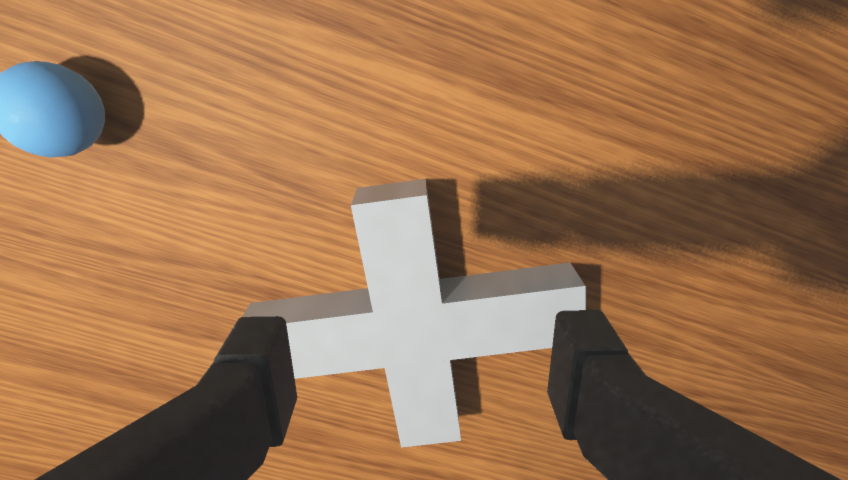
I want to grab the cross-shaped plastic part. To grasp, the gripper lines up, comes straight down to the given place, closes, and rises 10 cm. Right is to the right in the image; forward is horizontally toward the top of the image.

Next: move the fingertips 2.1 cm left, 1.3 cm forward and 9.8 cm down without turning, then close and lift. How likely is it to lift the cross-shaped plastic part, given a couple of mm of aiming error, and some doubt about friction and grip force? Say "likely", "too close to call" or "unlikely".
too close to call

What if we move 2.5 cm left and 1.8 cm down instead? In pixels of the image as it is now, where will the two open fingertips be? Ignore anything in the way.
(212, 315) and (438, 311)

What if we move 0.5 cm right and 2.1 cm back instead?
(322, 430) and (561, 425)
